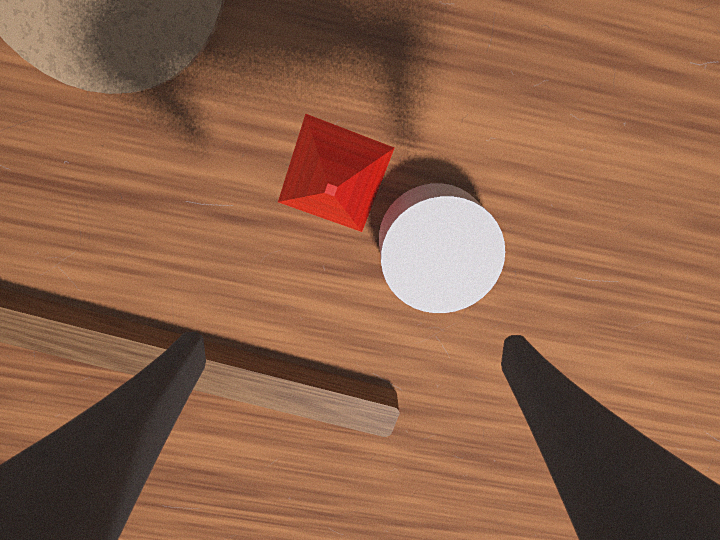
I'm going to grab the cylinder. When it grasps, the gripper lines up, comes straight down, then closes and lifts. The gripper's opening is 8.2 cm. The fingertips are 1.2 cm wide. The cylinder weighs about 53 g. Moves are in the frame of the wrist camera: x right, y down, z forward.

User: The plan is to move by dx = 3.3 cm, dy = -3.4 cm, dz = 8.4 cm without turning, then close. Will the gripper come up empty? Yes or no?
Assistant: No
